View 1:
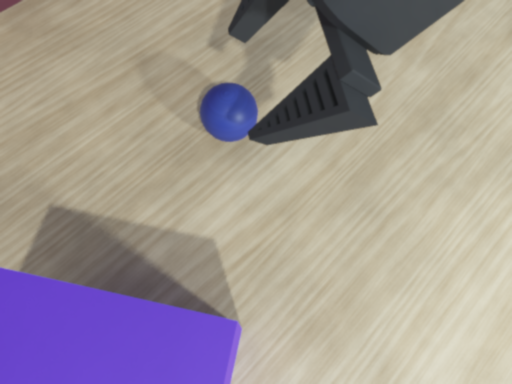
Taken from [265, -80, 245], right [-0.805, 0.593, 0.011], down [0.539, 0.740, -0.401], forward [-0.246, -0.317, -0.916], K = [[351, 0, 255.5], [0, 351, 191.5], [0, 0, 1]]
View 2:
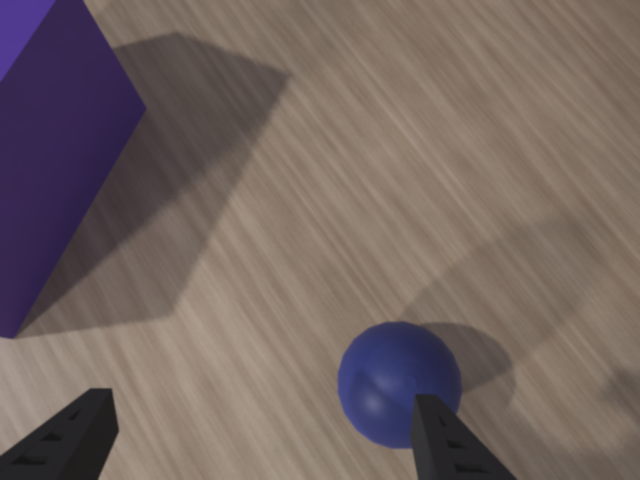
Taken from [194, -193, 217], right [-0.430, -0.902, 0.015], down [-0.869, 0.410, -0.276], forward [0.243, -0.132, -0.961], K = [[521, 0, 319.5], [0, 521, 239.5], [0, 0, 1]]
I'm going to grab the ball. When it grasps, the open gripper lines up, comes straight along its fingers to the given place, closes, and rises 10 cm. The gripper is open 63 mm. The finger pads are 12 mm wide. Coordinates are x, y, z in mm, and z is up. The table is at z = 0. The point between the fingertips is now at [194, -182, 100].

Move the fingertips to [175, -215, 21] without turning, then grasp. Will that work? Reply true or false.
true

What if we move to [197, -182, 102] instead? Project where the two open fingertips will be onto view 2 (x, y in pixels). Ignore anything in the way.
[107, 398] and [407, 403]

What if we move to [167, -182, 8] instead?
[231, 470] and [400, 473]

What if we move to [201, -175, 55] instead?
[139, 393] and [351, 397]

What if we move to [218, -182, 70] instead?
[126, 323] and [351, 328]
